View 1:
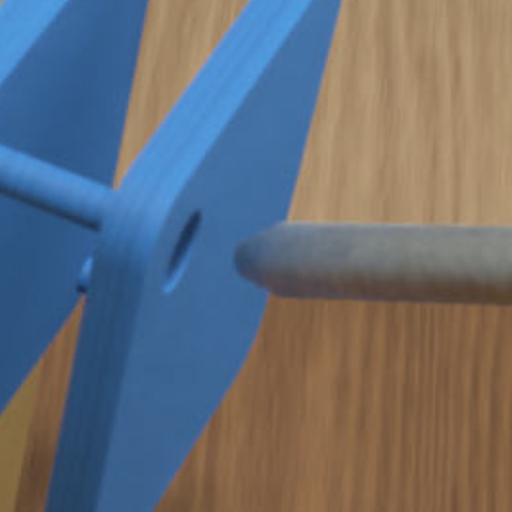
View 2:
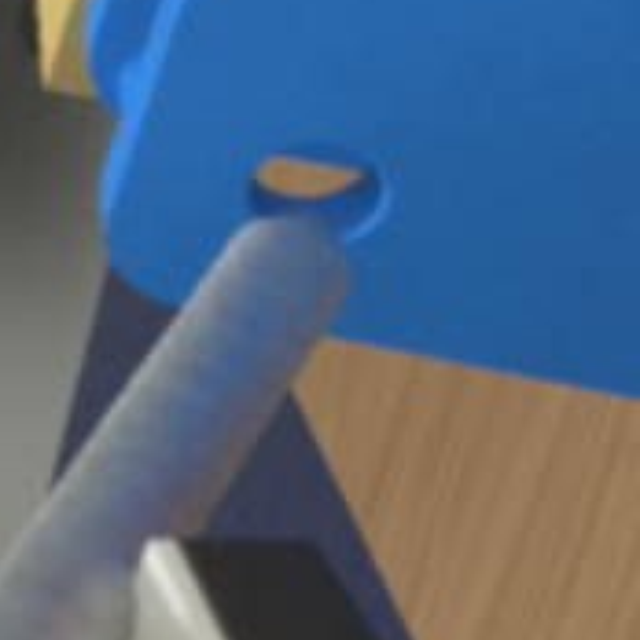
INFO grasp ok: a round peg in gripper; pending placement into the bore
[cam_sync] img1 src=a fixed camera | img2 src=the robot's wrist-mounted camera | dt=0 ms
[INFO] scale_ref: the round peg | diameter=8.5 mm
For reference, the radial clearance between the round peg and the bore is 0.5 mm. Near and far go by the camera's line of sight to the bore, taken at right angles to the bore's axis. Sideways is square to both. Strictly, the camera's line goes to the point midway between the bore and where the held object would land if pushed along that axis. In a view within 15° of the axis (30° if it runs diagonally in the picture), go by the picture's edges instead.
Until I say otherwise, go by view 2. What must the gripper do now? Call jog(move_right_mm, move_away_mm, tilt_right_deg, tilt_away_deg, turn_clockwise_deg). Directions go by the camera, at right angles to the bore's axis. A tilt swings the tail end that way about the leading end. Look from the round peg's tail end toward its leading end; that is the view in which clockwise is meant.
jog(1.0, 1.4, 22, 11, 0)
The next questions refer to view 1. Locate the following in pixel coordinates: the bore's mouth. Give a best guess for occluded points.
[182, 251]
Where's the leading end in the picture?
[241, 258]
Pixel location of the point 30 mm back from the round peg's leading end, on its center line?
[499, 265]
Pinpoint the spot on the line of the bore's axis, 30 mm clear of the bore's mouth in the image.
[433, 349]
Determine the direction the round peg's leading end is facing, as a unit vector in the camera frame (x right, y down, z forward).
[-0.84, -0.03, 0.55]
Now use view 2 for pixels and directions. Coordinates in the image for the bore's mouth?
[316, 195]
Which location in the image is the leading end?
[311, 236]
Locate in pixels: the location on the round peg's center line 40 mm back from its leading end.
[112, 532]
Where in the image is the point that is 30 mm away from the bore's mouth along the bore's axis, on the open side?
[375, 464]
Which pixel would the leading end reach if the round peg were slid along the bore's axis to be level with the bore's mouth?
[299, 183]
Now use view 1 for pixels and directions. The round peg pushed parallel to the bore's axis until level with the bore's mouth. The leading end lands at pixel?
[187, 237]
